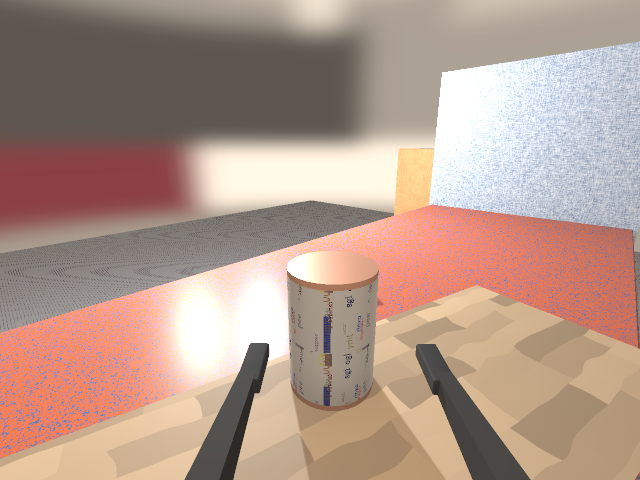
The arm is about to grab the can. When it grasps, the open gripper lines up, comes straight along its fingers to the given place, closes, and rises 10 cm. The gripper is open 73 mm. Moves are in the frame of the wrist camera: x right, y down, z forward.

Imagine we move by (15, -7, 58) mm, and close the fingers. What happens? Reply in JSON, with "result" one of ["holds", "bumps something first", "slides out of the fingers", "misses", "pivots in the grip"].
{"result": "misses"}

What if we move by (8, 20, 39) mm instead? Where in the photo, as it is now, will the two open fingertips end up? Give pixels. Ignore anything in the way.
(291, 360) and (408, 360)

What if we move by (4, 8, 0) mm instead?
(276, 365) and (423, 366)
